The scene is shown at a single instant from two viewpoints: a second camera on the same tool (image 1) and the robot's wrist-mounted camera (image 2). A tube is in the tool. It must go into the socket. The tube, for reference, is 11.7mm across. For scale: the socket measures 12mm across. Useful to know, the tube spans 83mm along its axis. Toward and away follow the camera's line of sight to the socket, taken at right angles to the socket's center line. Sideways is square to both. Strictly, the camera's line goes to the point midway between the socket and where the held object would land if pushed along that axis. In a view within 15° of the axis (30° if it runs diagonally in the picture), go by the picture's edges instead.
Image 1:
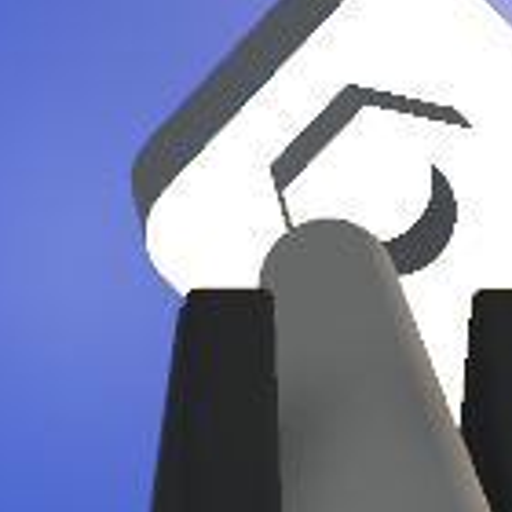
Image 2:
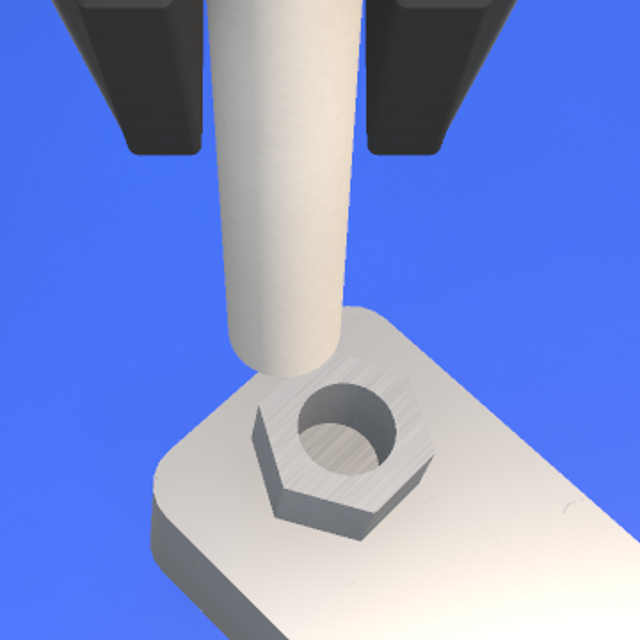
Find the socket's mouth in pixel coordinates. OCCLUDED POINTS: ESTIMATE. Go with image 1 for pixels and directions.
(394, 216)

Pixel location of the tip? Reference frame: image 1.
(327, 286)

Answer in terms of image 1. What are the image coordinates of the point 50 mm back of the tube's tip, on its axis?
(365, 450)

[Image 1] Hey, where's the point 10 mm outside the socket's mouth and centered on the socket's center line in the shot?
(414, 244)

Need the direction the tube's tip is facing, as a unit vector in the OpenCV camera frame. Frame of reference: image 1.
[0.00, -0.30, 0.95]

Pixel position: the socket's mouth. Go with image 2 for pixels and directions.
(347, 428)

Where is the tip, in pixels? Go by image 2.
(284, 329)

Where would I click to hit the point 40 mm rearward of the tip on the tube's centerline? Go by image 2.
(284, 52)

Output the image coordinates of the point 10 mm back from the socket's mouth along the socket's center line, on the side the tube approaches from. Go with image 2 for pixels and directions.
(360, 393)

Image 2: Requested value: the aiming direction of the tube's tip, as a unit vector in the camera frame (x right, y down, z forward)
[0.00, 0.55, 0.84]

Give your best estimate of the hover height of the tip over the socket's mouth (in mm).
24 mm

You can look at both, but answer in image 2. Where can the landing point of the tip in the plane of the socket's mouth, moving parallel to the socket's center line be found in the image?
(263, 420)

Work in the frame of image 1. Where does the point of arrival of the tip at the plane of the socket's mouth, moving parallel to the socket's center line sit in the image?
(288, 213)

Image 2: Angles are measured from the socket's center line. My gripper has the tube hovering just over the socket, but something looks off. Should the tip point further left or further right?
Further left.

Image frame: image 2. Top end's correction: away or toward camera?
toward

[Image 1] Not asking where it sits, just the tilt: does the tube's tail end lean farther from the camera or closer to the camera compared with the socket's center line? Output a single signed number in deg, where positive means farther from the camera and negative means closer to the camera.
-8
